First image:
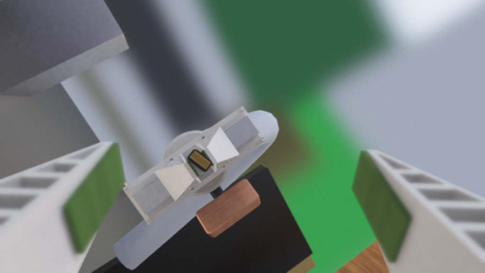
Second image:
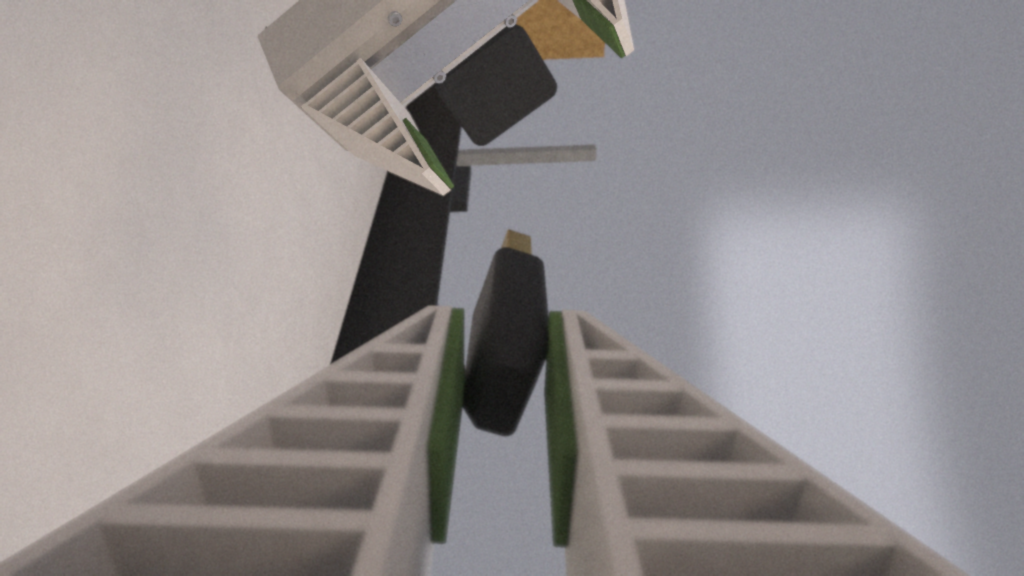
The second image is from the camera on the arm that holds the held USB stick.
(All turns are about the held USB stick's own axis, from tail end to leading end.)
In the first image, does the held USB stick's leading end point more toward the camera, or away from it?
toward

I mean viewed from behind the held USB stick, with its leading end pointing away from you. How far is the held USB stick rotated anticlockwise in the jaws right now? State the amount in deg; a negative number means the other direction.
-17.2

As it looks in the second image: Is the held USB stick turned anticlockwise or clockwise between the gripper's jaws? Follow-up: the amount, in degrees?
clockwise, 17.2 deg

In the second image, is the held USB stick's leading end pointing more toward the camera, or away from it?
away
